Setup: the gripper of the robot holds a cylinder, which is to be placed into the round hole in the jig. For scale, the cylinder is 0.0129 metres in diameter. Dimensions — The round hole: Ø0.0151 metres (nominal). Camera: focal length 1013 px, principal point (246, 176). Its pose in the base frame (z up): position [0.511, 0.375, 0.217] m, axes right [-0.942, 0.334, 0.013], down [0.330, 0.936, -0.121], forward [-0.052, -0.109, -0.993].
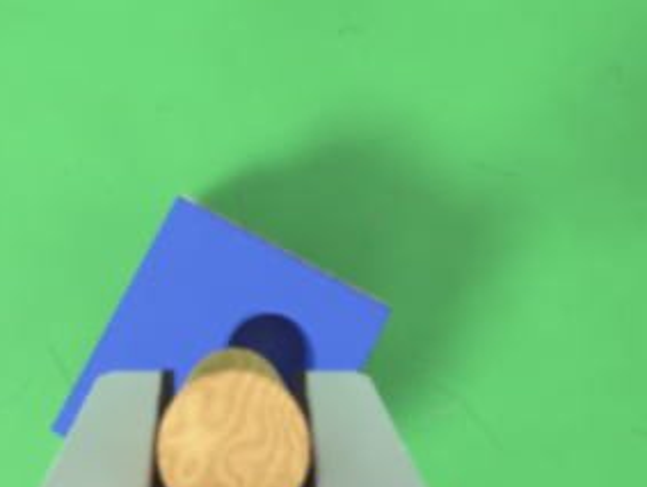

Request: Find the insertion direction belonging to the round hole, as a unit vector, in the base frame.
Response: [0.00, 0.00, -1.00]
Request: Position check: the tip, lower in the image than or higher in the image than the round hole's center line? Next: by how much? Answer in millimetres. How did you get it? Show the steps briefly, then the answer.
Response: Tip at (233, 398), round hole at (270, 358)
Gap along the axis ≈ 40.2 mm
Pushed straight in, it lands at (233, 375)
Its miss has a component of 17.5 px toward the bottom of the picture
Scale that way ≈ 6.04 px/mm
Offset = 17.5 / 6.04 = 2.9 mm
Final answer: lower, 2.9 mm
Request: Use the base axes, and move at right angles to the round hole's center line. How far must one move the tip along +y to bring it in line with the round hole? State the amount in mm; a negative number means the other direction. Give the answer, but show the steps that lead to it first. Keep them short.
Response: Move right ≈ 6.2 mm, along [-0.94, 0.33, 0.00]
Move toward the bottom of the picture ≈ -2.9 mm, along [0.33, 0.94, 0.00]
y: 6.2 × 0.33 + -2.9 × 0.94 = -0.7 mm
Final answer: -0.7
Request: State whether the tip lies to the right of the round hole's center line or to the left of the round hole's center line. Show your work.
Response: Tip at (233, 398), round hole at (270, 358)
Gap along the axis ≈ 40.2 mm
Pushed straight in, it lands at (233, 375)
Its miss has a component of 36.6 px left
Scale that way ≈ 5.94 px/mm
Offset = 36.6 / 5.94 = 6.2 mm
Final answer: left
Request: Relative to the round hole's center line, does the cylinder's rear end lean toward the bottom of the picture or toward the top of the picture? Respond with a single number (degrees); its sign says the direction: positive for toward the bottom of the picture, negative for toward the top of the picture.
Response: 0
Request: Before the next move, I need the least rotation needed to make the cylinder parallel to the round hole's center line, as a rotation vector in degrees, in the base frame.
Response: [0, 0, 0]
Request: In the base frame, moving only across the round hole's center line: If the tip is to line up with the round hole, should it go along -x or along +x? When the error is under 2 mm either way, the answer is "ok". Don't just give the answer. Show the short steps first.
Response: Move right ≈ 6.2 mm, along [-0.94, 0.33, 0.00]
Move toward the bottom of the picture ≈ -2.9 mm, along [0.33, 0.94, 0.00]
x: 6.2 × -0.94 + -2.9 × 0.33 = -6.8 mm
Final answer: -x
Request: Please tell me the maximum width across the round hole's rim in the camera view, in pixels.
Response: 91 px
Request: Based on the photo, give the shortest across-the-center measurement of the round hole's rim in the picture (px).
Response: 89 px
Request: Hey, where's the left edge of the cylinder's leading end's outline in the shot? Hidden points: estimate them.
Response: (183, 399)
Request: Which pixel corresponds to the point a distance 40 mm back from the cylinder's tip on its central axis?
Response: (233, 441)
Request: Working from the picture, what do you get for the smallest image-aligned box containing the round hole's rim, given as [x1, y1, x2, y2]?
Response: [225, 313, 314, 403]
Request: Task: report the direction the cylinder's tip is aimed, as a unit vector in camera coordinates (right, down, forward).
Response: [-0.01, 0.12, 0.99]
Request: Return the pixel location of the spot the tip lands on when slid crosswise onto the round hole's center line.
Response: (281, 376)
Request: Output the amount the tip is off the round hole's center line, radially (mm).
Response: 6.8 mm
